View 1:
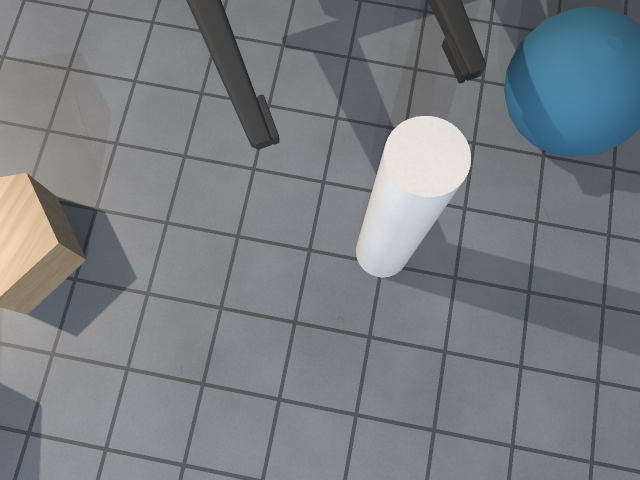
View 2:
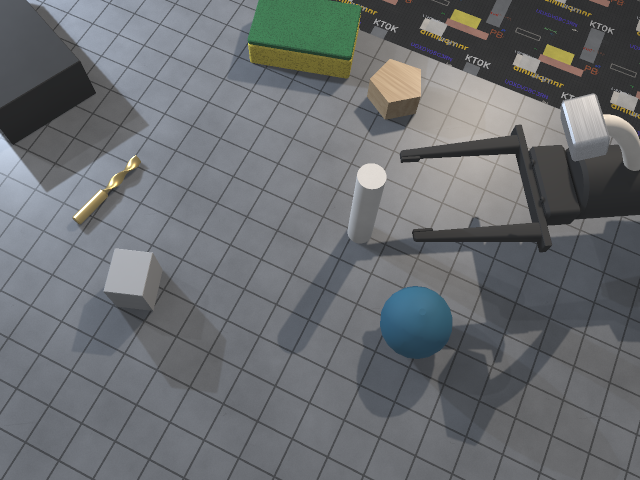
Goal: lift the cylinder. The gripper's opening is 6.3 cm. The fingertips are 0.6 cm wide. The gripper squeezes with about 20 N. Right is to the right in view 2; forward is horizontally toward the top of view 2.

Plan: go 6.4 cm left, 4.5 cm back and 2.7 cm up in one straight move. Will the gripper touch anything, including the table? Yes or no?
Yes
